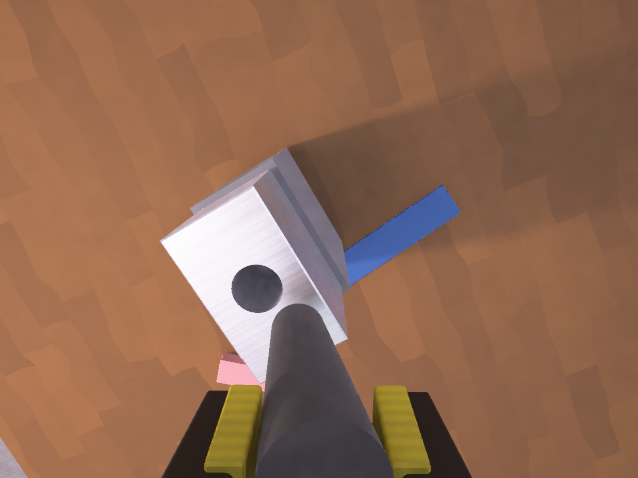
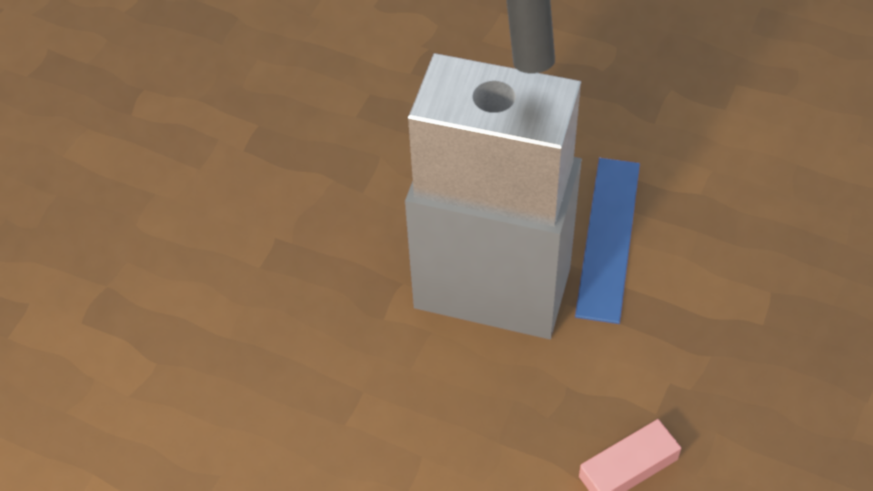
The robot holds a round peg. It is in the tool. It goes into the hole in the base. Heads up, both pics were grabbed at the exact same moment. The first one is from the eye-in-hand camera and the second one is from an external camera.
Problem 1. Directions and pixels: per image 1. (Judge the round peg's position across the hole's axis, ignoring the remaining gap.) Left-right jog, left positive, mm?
18 mm

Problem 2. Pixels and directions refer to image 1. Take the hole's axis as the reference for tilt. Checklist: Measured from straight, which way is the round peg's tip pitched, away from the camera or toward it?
The tip is pitched 14° away from the camera.

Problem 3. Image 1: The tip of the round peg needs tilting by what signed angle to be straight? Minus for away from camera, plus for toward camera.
+14°

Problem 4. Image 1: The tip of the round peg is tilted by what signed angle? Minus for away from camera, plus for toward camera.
-14°

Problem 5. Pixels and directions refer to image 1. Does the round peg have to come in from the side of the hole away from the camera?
Yes

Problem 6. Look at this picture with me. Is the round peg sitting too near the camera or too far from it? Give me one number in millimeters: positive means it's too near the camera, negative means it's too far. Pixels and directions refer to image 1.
-5 mm

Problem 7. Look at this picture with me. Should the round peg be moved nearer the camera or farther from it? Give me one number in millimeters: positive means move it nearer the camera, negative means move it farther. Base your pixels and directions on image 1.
+5 mm
